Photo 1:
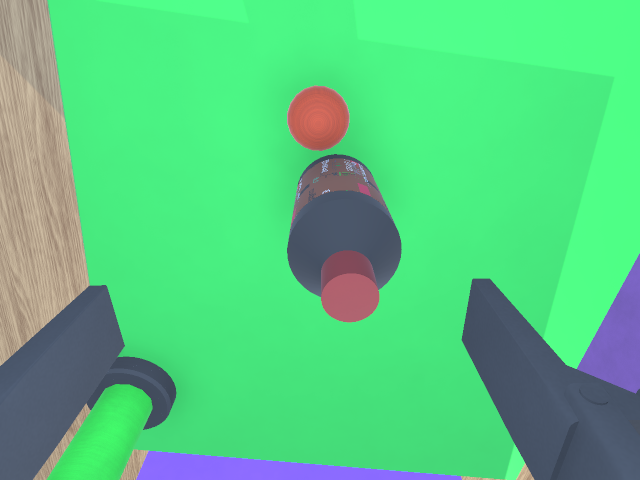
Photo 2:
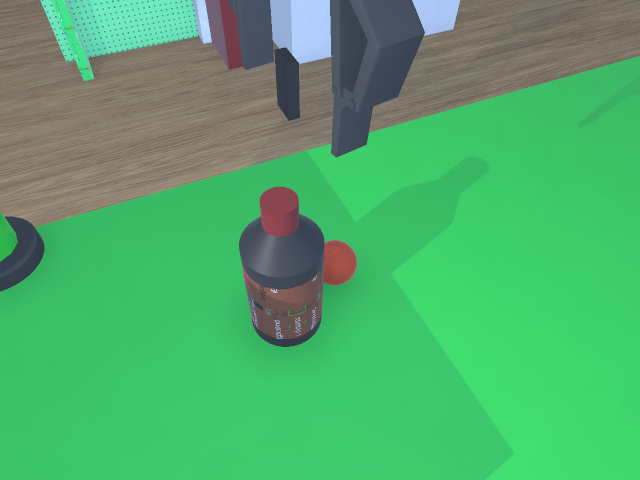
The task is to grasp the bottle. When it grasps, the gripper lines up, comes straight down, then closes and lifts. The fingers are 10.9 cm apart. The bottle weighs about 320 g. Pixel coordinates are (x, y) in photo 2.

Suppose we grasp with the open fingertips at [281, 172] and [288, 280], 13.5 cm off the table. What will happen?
It's held firmly, and lifts cleanly.
